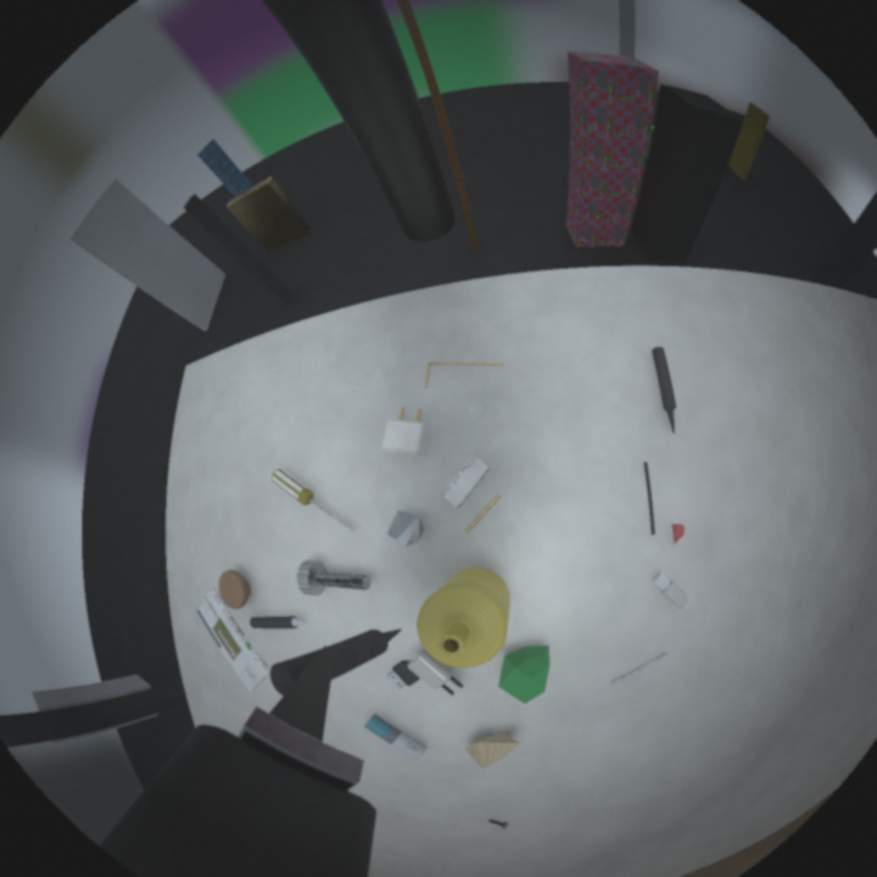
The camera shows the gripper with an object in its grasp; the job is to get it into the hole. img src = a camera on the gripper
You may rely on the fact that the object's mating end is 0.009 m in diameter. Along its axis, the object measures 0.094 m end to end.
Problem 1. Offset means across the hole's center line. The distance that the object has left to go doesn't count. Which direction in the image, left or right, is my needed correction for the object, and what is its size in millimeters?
Right, 29.0 mm
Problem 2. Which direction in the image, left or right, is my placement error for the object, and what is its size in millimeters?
Left, 29.0 mm
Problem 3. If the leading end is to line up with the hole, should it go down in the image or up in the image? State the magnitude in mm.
down, 10.8 mm
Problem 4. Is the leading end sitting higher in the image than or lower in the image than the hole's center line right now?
higher
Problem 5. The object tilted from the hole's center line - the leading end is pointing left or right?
right
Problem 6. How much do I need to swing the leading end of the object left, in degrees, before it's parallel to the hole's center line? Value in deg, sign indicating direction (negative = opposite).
9
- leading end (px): (400, 629)
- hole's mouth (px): (451, 645)
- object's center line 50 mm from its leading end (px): (349, 654)
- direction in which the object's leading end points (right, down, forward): [0.38, 0.25, 0.89]
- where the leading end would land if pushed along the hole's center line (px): (404, 626)
